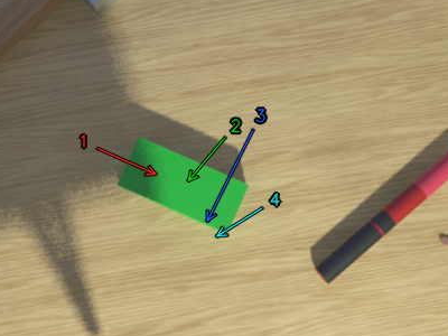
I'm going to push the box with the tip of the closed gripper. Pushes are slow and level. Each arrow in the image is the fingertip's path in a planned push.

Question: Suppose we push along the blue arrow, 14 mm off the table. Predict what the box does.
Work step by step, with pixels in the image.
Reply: The push goes from [253, 130] to [207, 220].
In the image, it goes mostly down.
The center of mass is at [183, 186].
The push's line passes right of the center of mass.
Pushing down, right of the center of mass, turns it clockwise.
Answer: It slides, and turns clockwise by about 45° (seen from above).
